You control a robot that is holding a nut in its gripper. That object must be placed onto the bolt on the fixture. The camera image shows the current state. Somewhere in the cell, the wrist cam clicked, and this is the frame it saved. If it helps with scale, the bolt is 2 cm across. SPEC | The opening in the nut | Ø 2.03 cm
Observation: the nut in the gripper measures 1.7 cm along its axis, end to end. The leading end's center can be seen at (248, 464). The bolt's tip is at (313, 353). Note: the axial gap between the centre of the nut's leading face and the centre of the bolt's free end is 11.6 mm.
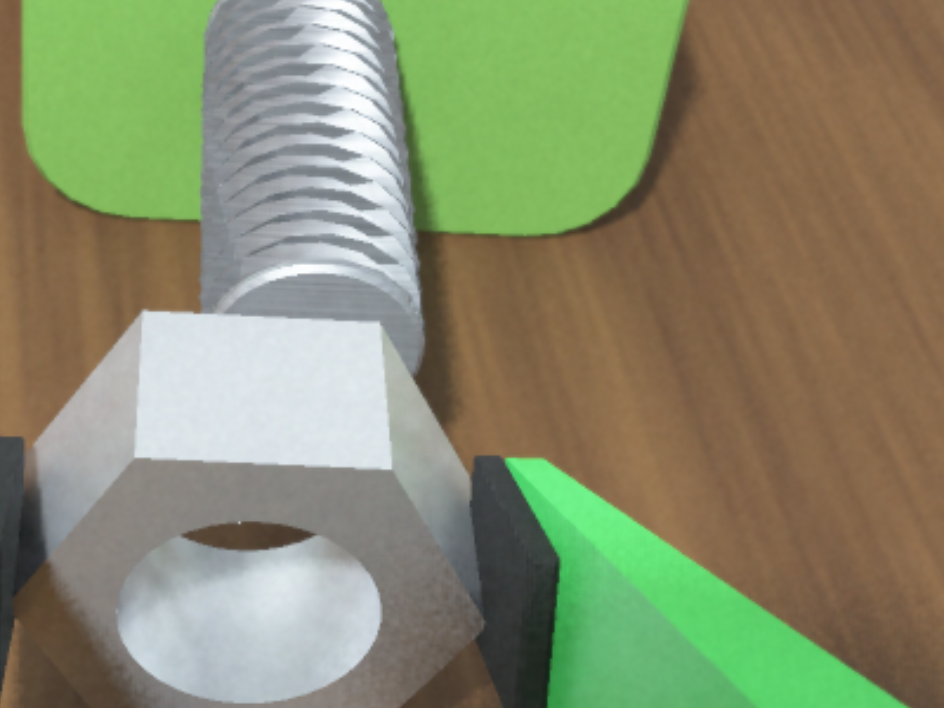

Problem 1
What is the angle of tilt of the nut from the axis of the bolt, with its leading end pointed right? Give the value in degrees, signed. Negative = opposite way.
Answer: 0

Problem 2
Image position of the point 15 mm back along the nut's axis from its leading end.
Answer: (248, 597)

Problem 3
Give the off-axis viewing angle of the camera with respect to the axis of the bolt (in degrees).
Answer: 42°

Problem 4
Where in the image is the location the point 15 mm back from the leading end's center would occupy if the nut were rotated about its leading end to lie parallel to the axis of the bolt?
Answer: (250, 602)

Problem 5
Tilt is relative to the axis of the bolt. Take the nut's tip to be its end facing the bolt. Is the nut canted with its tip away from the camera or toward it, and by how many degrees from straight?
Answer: Tip away from the camera, 2°

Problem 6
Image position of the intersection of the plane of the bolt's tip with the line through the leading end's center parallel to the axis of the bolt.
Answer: (246, 369)

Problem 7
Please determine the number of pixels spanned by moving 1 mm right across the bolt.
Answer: 11.6

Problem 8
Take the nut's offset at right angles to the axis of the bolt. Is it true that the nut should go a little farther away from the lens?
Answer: No

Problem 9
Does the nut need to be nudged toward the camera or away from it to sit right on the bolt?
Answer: Toward it

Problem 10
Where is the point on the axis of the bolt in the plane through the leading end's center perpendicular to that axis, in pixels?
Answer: (318, 447)
